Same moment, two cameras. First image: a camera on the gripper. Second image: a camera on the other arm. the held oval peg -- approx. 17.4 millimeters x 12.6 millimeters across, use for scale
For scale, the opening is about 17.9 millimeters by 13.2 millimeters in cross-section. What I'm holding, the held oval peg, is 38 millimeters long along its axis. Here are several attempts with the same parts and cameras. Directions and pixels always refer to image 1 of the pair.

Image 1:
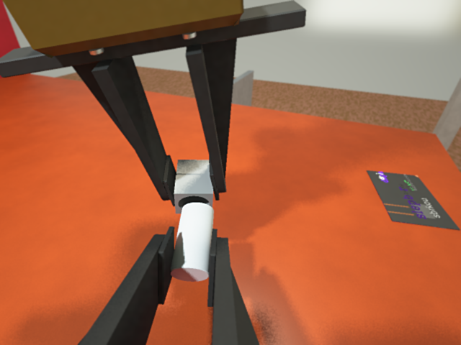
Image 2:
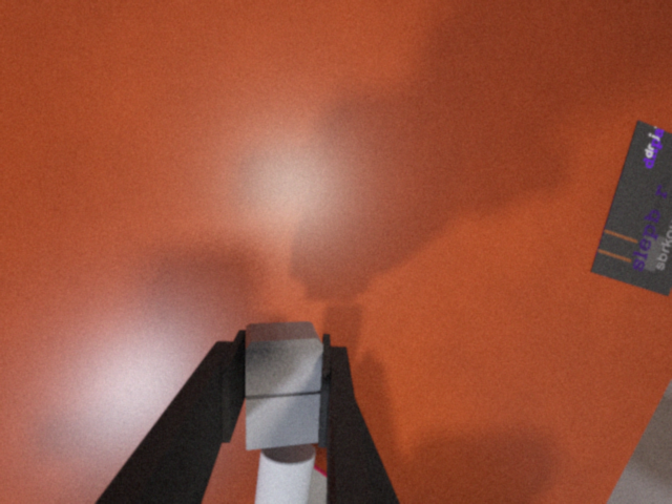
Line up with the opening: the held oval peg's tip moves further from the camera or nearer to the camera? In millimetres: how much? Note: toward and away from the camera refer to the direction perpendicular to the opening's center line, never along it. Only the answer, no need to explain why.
further, 2 mm
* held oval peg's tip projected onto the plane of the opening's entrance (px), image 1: (198, 201)

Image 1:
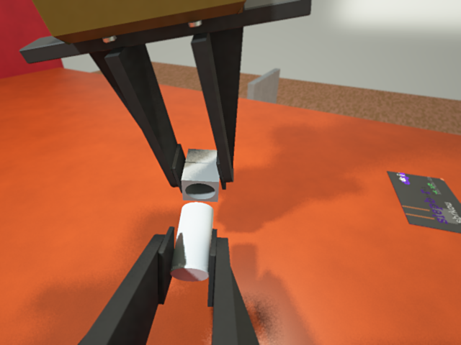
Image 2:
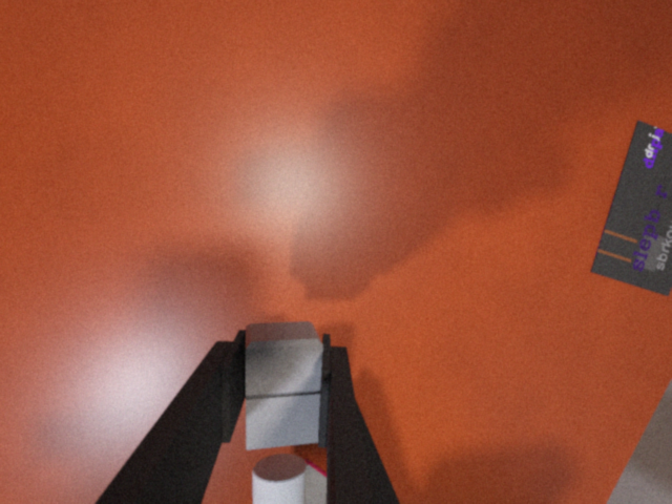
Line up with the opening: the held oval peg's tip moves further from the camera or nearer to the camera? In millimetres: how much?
0 mm
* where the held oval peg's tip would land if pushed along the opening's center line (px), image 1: (200, 191)

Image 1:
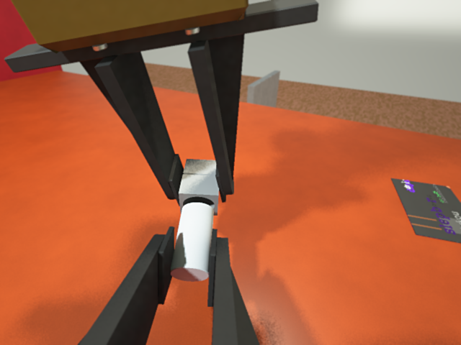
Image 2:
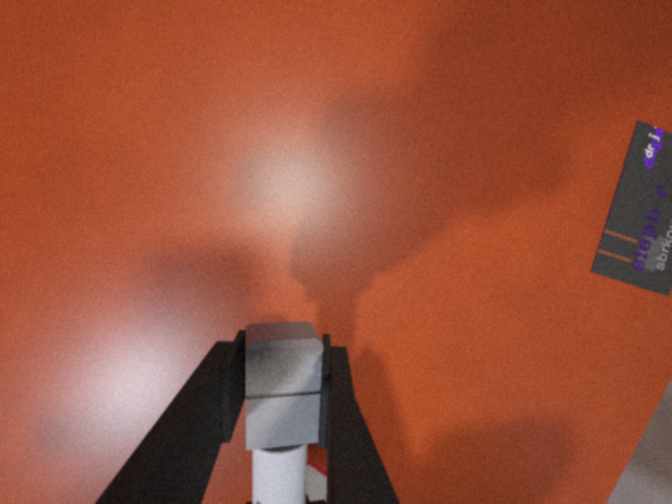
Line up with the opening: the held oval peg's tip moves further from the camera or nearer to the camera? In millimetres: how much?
0 mm
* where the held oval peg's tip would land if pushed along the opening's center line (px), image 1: (198, 204)

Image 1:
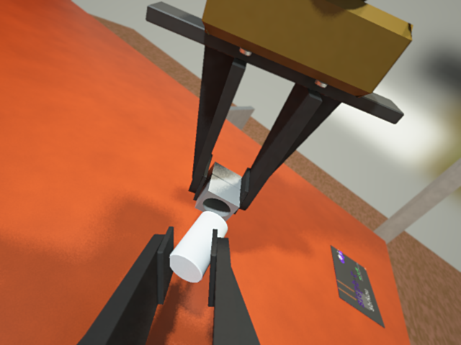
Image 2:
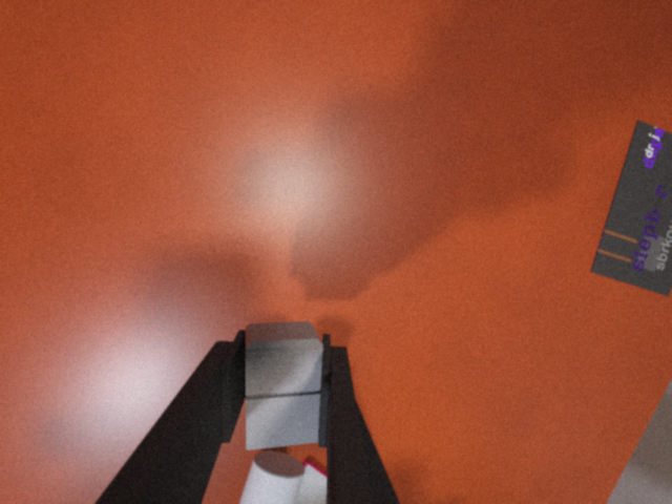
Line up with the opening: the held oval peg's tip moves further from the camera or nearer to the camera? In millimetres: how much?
0 mm
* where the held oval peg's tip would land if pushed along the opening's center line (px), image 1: (216, 207)

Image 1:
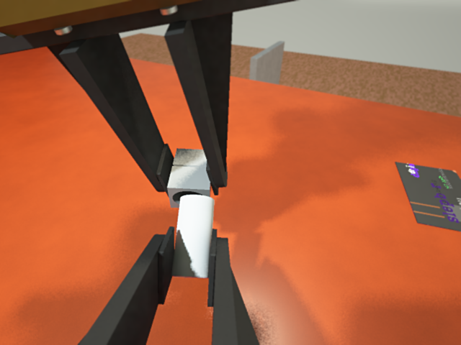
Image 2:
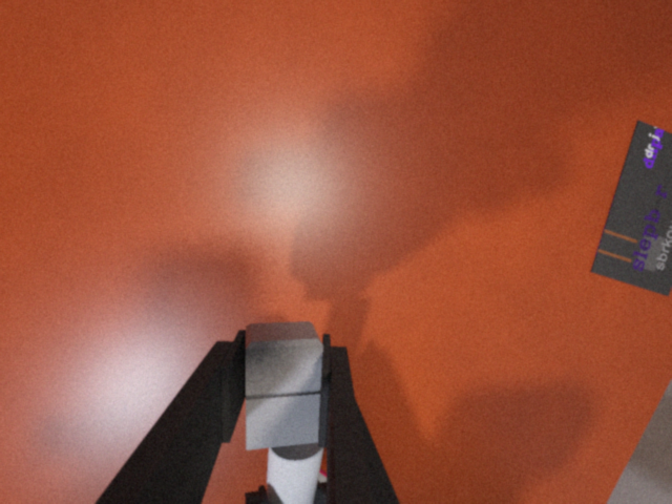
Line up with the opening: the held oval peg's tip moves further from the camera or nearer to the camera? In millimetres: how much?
further, 4 mm
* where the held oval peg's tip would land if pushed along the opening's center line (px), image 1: (198, 194)
